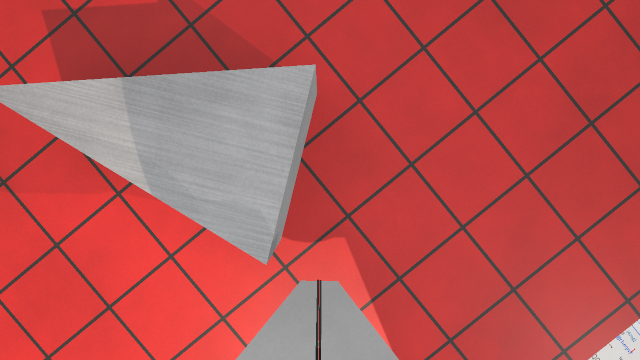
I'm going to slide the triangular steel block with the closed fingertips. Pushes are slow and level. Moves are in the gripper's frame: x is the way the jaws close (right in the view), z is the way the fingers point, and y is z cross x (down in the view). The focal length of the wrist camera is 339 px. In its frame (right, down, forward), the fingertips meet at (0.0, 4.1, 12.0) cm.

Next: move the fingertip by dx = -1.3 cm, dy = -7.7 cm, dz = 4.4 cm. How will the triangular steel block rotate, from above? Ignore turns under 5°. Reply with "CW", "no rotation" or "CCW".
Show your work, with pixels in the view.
The push goes from (319, 295) to (284, 43).
In the view, it goes mostly up.
The center of mass is at (207, 144). Projected to the push's height, it's at (194, 141).
The push's line passes right of the center of mass.
Pushing up, right of the center of mass, turns it counterclockwise.
Answer: CCW

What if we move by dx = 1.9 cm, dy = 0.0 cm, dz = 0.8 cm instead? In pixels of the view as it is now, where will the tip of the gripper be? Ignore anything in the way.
(370, 280)

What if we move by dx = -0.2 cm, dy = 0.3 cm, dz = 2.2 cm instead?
(314, 257)
